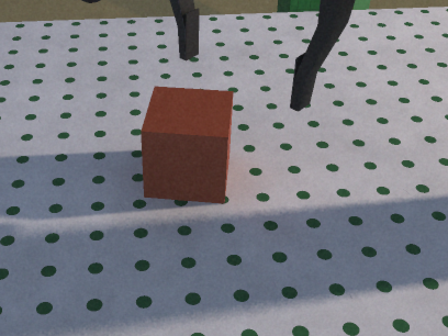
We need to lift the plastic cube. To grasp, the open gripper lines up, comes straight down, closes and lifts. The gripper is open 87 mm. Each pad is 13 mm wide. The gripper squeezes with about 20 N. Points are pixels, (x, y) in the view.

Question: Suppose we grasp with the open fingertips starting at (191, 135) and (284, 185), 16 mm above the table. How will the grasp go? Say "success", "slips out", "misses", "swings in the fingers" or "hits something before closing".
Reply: hits something before closing
